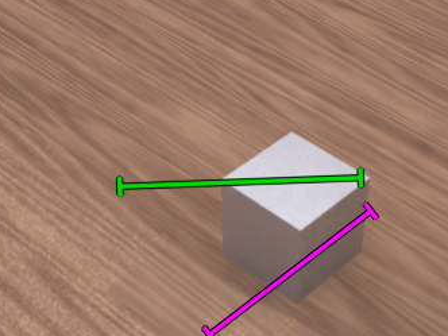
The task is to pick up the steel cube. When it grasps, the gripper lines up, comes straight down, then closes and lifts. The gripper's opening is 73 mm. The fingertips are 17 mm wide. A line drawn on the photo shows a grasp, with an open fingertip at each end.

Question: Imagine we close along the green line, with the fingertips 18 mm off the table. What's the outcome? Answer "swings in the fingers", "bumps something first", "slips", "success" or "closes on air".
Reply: slips
